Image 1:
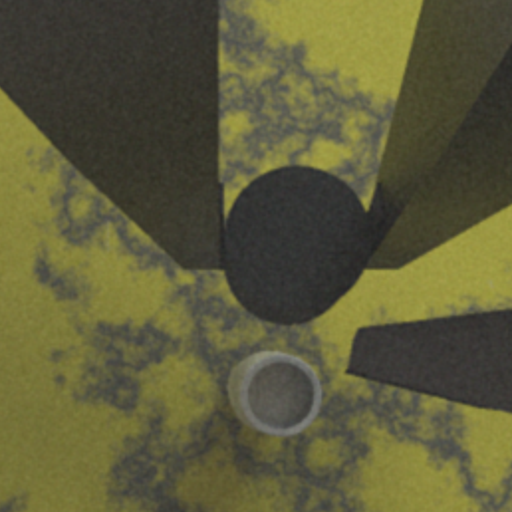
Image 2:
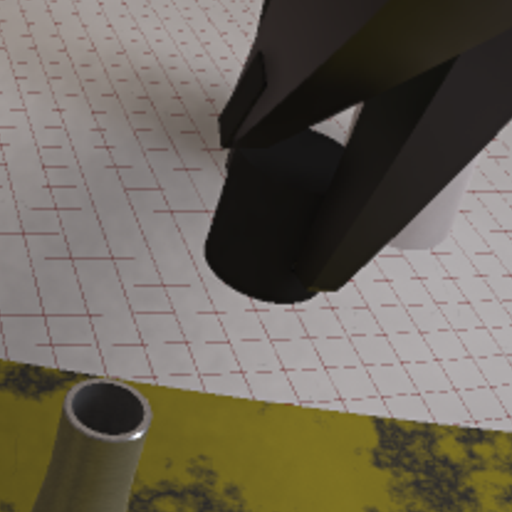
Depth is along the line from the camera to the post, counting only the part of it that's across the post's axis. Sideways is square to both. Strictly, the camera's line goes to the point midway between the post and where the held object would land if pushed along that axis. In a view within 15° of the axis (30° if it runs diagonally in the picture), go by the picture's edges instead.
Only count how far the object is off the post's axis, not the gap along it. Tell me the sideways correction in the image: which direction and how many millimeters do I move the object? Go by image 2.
Left, 21.9 mm

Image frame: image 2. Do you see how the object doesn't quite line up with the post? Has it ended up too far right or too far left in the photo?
It's ended up too far right.

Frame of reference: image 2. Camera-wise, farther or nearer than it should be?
Farther

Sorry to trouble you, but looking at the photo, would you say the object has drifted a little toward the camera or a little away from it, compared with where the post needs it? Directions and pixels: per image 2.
away

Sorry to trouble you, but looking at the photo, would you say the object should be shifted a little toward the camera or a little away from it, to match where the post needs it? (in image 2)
toward

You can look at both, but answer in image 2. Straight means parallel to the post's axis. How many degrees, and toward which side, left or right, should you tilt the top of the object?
2 degrees, left

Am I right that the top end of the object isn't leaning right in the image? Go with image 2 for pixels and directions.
No
